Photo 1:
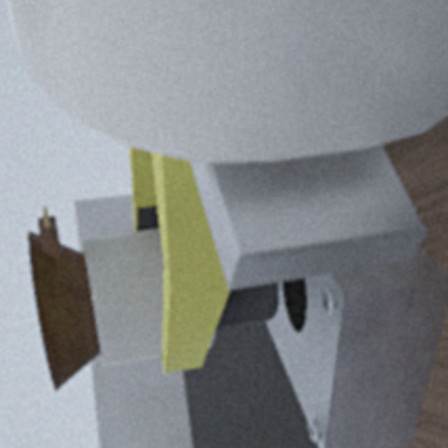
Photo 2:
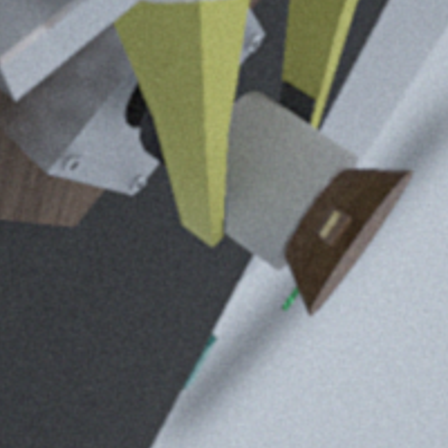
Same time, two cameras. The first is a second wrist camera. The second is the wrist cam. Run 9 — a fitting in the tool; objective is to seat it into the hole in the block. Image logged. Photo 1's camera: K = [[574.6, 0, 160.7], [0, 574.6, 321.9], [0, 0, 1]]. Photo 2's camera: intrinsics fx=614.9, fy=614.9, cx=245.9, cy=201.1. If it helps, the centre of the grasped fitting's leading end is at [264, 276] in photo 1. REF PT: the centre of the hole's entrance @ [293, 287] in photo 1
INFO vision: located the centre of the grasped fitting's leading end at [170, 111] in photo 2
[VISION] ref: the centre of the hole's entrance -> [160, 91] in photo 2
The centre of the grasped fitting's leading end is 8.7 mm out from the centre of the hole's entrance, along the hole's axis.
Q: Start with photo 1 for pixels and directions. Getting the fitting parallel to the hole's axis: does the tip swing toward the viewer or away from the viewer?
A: toward

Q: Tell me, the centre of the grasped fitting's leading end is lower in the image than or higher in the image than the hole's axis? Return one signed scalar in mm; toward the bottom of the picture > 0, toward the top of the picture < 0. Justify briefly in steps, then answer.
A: Tip at [264, 276], hole at [293, 287]
Gap along the axis ≈ 8.7 mm
Pushed straight in, it lands at [291, 272]
Its miss has a component of 14.4 px toward the top of the picture
Scale that way ≈ 3.21 px/mm
Offset = 14.4 / 3.21 = 4.5 mm
=> -4.5

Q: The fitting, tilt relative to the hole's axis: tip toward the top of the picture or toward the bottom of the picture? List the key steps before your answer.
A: Tip at [264, 276]
50 mm back along its center line: [105, 301]
If it were straight, that would be at [104, 294]
The difference has a component of 6.7 px toward the bottom of the picture
At about 3.29 px/mm, that's 6.7 / 3.29 = 2.0 mm
Its tail end leans asin(2.0 / 50) = 2° that way, so its tip points toward the top of the picture
=> up
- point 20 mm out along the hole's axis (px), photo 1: [229, 294]
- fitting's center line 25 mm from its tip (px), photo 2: [235, 157]
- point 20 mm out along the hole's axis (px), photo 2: [206, 131]
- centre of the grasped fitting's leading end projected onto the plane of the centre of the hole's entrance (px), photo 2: [150, 94]
